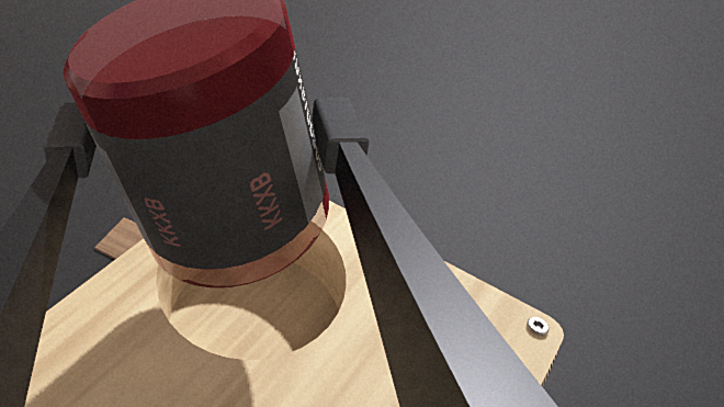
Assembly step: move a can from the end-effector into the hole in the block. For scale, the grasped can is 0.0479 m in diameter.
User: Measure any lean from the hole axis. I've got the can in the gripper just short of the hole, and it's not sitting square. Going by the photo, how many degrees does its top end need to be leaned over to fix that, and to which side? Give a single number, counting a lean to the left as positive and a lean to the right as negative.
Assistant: -10°

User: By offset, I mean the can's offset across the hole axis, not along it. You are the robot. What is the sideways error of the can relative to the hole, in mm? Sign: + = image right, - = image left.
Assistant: -1.9 mm

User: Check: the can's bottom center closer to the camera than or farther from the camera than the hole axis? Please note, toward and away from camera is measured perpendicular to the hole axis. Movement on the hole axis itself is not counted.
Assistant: closer

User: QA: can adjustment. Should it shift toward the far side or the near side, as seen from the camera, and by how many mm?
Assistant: Far side, 8.2 mm

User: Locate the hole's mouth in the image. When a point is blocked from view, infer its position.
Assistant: (249, 269)

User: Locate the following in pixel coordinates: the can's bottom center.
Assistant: (236, 213)

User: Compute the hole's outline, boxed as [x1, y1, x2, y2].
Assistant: [156, 203, 345, 359]

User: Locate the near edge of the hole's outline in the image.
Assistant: (258, 359)

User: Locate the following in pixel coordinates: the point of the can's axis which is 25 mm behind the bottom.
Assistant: (210, 138)

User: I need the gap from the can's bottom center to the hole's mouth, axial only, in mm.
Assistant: 31.9

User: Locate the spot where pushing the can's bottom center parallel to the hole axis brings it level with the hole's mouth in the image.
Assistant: (244, 292)
